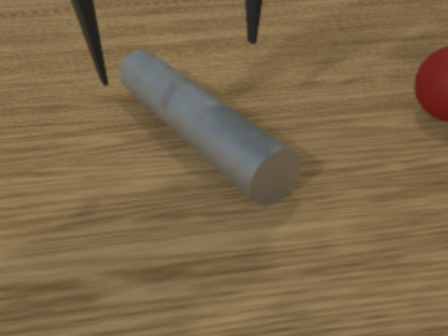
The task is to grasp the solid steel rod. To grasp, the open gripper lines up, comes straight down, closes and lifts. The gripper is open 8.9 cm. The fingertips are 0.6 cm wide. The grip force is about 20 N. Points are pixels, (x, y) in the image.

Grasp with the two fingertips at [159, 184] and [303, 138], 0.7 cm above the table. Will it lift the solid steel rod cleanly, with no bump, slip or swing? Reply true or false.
false
